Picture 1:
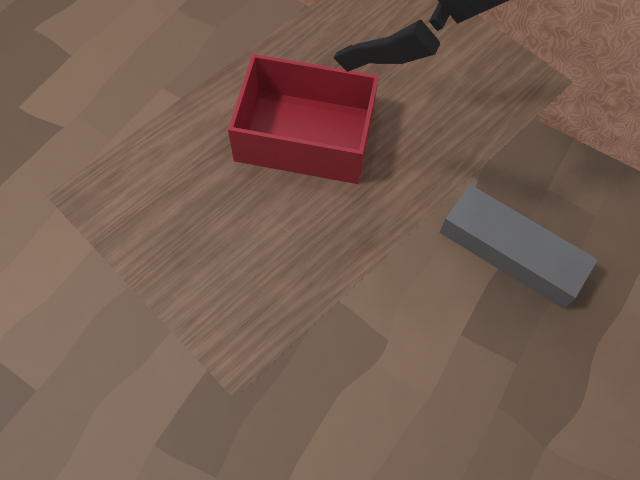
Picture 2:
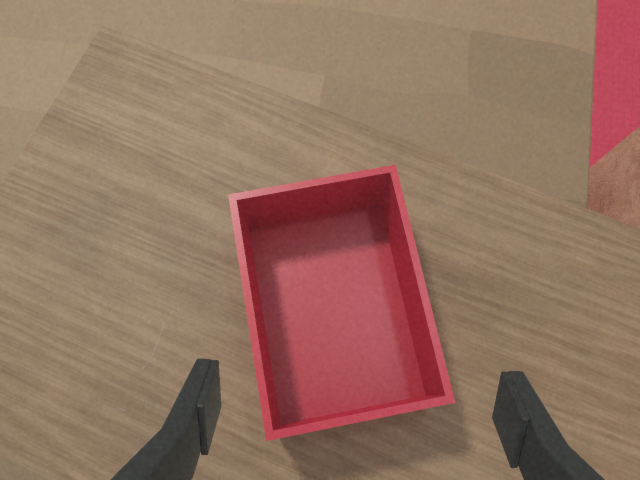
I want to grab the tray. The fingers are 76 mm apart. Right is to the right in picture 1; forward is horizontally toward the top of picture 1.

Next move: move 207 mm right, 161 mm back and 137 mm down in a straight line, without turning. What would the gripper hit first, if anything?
Nothing
